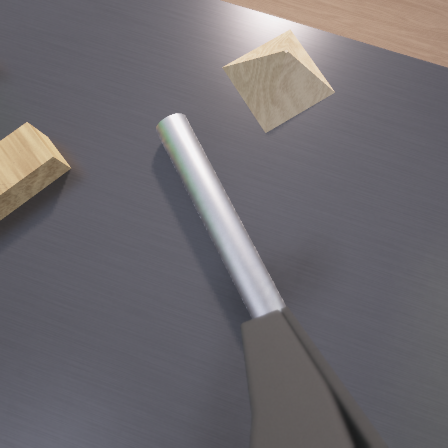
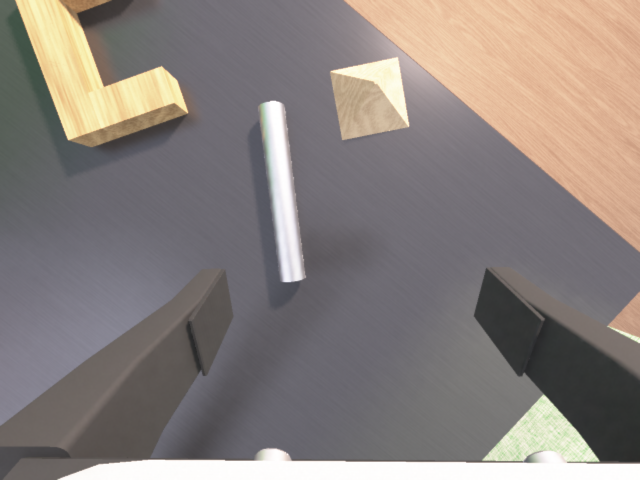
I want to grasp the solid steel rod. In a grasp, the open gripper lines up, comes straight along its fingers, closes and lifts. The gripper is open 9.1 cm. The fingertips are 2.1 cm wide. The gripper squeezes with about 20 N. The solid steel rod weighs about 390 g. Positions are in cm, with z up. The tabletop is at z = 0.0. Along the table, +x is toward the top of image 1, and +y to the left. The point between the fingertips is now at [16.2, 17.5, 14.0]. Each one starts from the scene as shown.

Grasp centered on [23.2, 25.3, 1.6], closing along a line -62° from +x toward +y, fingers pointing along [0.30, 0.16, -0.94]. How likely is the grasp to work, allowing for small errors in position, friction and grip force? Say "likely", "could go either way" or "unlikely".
could go either way

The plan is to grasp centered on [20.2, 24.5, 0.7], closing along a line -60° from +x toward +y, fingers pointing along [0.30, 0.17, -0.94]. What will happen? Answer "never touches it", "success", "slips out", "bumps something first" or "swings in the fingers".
success

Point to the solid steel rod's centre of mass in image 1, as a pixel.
[220, 220]

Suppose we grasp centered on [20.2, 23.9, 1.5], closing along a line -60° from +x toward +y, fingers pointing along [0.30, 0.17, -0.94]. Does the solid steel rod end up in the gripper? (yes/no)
yes

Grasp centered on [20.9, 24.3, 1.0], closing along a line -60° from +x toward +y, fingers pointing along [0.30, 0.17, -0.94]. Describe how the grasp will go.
It's held firmly, and lifts cleanly.

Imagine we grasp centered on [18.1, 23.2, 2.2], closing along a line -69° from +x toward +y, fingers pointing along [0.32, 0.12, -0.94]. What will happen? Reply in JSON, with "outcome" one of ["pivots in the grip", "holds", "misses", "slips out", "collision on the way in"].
{"outcome": "slips out"}

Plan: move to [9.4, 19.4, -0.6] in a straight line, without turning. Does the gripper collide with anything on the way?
Yes.

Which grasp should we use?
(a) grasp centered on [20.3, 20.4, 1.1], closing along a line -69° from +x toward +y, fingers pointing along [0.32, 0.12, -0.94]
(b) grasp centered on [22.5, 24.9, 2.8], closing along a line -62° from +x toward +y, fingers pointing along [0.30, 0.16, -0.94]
(a)

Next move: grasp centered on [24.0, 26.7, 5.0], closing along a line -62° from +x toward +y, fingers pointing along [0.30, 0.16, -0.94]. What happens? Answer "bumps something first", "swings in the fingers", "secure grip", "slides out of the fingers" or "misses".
misses

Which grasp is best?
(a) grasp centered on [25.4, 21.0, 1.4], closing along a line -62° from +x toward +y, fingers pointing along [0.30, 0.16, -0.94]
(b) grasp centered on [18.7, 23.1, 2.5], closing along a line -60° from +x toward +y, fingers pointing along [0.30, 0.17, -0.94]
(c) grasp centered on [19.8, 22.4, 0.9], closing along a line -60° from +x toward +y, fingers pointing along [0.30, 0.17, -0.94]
(c)

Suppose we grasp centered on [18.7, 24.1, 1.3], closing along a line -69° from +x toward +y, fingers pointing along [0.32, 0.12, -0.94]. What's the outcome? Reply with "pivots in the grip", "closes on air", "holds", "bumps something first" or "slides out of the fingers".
holds
